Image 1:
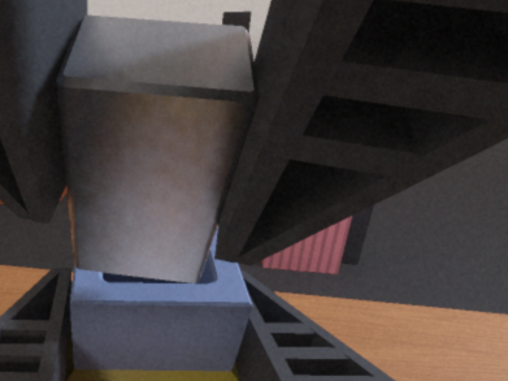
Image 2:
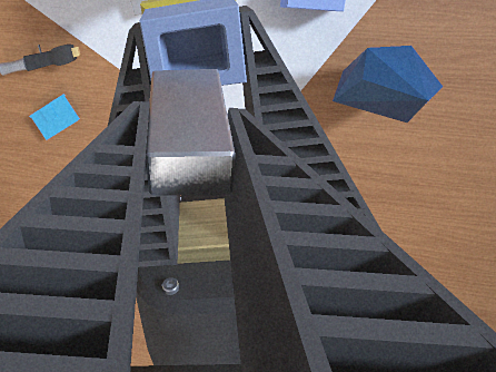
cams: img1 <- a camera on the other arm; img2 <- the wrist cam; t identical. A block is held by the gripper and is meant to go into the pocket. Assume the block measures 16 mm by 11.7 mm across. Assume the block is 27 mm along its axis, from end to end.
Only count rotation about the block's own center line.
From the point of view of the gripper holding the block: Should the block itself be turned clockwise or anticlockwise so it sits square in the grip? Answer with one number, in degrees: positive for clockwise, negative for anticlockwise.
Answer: 7
